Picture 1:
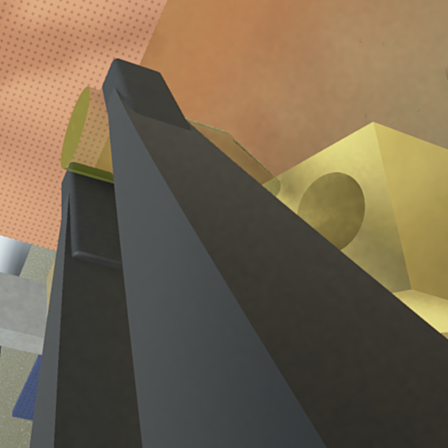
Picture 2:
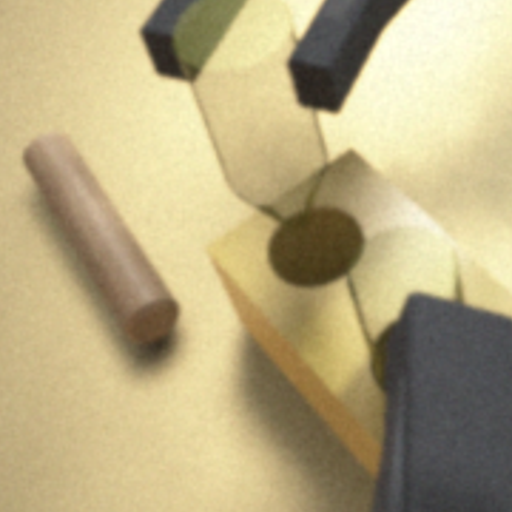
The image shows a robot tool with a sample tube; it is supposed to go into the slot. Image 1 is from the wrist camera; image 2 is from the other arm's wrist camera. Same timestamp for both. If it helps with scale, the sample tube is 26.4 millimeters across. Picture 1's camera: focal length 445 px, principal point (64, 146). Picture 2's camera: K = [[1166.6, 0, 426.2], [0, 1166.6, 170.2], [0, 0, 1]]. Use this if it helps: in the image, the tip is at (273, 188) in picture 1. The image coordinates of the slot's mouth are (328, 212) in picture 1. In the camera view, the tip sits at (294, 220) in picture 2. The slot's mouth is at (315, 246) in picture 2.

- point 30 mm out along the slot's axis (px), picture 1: (249, 187)
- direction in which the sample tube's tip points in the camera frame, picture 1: [0.94, 0.28, 0.17]
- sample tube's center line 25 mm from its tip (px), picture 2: (275, 160)
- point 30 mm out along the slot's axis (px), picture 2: (293, 179)
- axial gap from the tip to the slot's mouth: 18.7 mm
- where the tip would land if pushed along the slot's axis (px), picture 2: (308, 259)
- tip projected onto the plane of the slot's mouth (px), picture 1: (320, 203)
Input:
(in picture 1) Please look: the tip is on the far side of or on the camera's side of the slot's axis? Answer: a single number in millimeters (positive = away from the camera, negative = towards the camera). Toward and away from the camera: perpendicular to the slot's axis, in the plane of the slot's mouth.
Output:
+4.4
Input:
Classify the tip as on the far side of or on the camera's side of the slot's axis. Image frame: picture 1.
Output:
far side
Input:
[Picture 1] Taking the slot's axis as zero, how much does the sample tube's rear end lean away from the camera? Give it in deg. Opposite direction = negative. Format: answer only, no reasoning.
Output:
0
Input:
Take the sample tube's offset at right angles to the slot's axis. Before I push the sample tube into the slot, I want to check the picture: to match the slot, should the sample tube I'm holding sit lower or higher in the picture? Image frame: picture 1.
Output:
lower
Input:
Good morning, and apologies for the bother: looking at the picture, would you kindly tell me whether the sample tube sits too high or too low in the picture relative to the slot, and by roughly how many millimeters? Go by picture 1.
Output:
Too high, by 2.1 mm
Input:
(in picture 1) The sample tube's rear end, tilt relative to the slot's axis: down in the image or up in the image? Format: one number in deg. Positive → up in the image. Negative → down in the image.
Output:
-1
